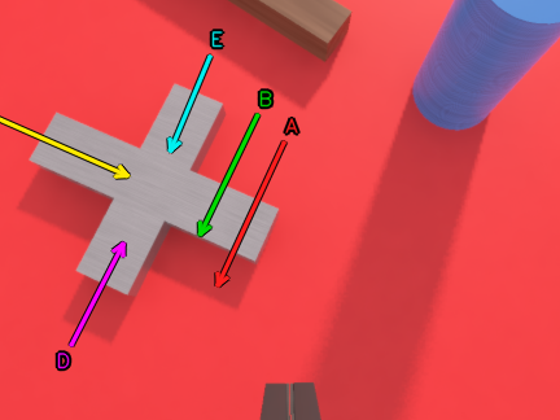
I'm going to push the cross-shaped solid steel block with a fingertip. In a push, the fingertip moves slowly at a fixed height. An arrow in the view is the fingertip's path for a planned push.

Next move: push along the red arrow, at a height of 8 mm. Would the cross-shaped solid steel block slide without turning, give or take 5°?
No.
